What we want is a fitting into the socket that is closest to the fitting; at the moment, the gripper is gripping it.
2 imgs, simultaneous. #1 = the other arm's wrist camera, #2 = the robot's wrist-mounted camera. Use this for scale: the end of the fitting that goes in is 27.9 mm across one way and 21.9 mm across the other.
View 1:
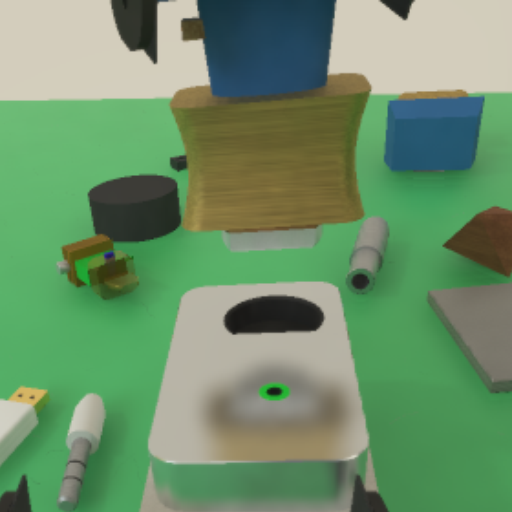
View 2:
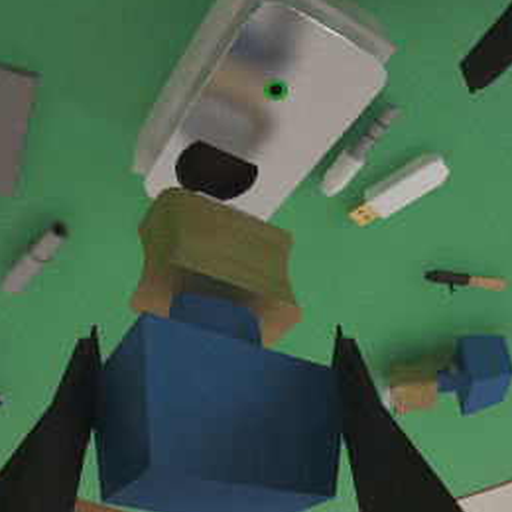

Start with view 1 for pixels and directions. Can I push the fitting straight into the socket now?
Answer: Yes. It's lined up and straight, so guide it straight in.
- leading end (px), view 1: (272, 239)
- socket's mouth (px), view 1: (273, 317)
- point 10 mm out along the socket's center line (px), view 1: (272, 287)
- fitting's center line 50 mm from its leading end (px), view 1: (267, 36)
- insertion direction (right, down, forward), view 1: [0.09, 0.80, 0.59]
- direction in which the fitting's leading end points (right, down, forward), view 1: [0.10, 0.81, 0.58]
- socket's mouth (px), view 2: (216, 170)
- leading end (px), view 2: (216, 217)
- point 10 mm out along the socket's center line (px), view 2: (216, 188)
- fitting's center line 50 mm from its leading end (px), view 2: (216, 345)
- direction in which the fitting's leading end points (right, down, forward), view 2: [0.00, -0.77, 0.64]
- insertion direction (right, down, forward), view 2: [0.00, -0.77, 0.64]
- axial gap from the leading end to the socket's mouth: 2.49 cm
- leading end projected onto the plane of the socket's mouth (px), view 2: (216, 170)
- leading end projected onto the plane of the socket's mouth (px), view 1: (274, 317)
